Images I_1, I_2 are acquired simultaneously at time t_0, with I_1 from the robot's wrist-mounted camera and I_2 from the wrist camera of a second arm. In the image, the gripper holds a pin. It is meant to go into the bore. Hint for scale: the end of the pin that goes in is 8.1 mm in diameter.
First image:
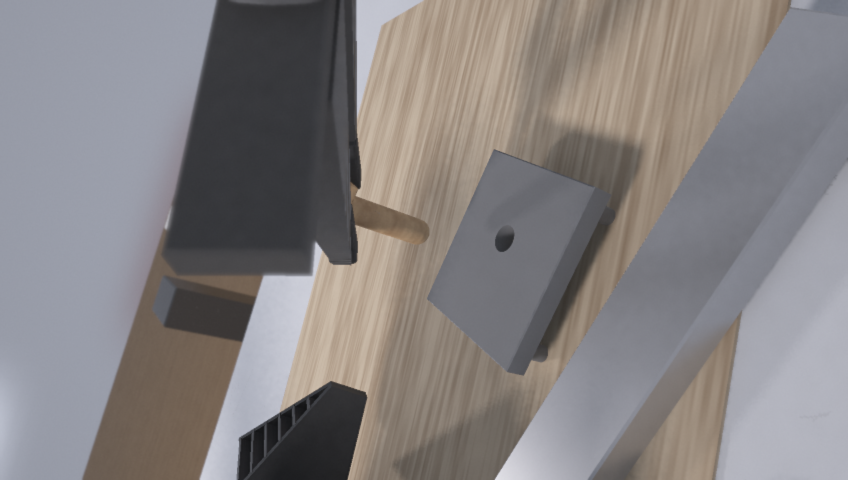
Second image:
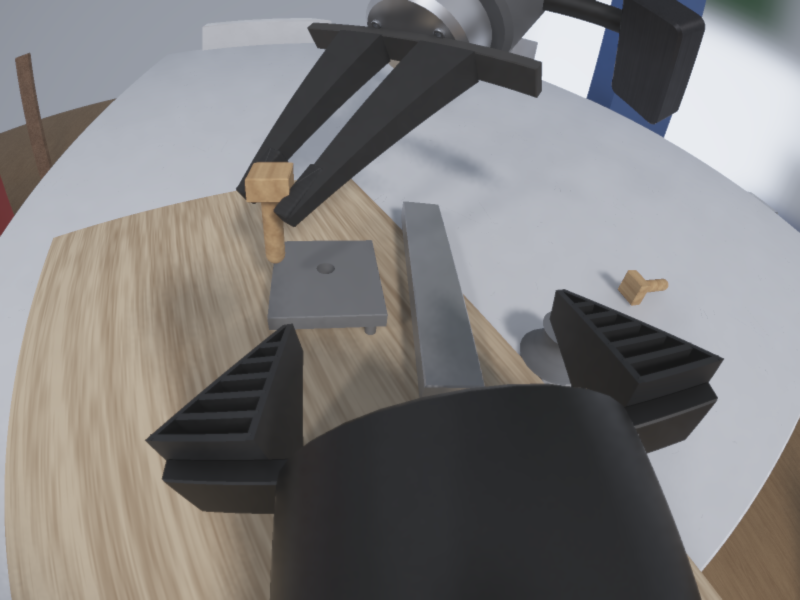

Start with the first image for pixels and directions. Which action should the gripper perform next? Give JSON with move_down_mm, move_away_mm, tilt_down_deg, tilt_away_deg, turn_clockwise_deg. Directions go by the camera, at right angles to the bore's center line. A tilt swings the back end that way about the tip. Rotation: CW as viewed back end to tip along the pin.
{"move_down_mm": -7.0, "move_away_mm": -22.1, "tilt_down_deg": 0, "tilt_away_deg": 0, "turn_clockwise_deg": 0}
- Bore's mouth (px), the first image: x=504, y=238
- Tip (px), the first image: x=427, y=235
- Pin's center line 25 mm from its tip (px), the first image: x=358, y=211
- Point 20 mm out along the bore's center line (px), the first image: x=451, y=218
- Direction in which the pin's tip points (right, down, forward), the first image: [0.80, 0.27, 0.53]
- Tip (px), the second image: x=276, y=261
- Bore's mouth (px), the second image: x=325, y=268
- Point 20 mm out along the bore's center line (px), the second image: x=326, y=231
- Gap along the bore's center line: 11.8 mm
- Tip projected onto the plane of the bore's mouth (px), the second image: x=278, y=283
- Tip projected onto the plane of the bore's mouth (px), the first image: x=456, y=245
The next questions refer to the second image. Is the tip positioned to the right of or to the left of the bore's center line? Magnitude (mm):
Left, 21.4 mm
